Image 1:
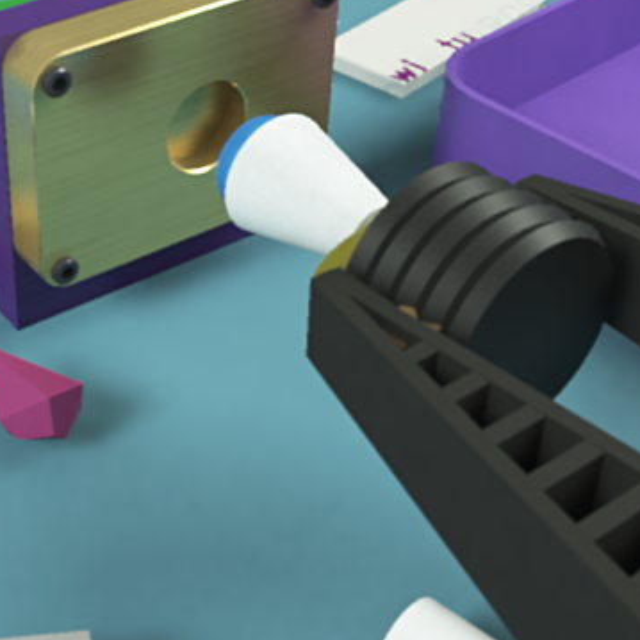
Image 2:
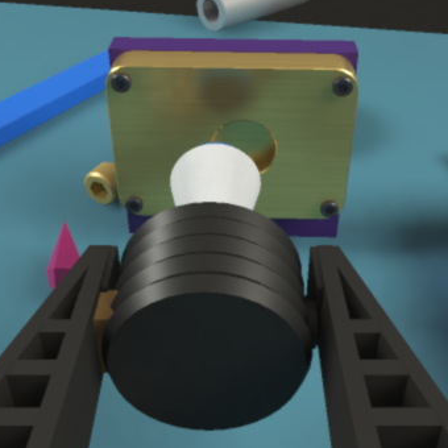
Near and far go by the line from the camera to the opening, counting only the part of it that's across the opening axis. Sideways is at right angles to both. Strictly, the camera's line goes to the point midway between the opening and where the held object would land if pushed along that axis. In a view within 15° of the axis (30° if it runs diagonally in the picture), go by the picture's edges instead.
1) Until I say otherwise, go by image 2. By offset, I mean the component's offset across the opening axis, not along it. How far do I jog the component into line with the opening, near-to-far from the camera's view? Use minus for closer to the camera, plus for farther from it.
+7.2 mm

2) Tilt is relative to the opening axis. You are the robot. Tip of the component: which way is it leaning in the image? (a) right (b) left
b

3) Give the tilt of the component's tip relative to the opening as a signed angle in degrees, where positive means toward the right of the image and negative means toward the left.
-2°

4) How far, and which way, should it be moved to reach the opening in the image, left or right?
8.0 mm right

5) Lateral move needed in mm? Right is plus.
8.0 mm

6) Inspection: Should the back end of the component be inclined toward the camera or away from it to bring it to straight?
The back end should be inclined 2° away from the camera.

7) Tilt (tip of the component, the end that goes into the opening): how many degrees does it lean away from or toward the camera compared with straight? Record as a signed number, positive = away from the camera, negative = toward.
2°
